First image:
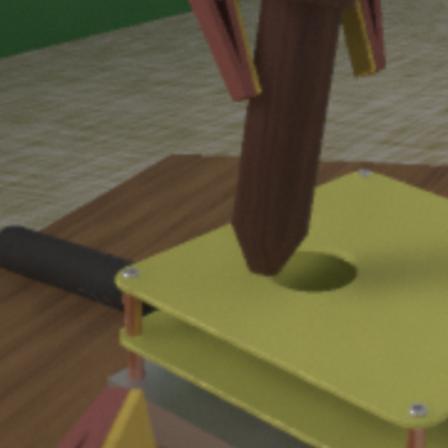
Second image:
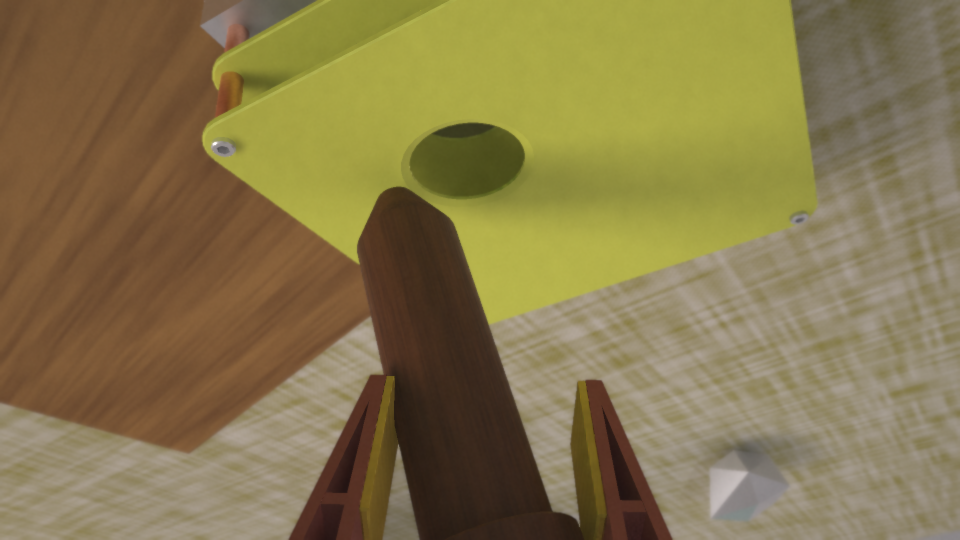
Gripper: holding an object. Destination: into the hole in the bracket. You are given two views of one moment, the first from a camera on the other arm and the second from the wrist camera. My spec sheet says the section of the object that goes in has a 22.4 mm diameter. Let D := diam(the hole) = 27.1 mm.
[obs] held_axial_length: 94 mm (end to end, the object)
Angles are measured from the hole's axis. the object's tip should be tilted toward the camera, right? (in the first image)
no

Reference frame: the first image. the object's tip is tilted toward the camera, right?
yes

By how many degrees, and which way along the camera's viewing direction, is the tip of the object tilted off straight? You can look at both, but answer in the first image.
10° toward the camera

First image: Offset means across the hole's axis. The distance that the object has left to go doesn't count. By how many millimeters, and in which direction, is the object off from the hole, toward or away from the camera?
10.4 mm toward the camera

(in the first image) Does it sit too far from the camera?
No.

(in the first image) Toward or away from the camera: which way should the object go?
Away from the camera

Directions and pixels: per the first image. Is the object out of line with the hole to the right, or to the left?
left

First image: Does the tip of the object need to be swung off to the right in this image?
Yes.
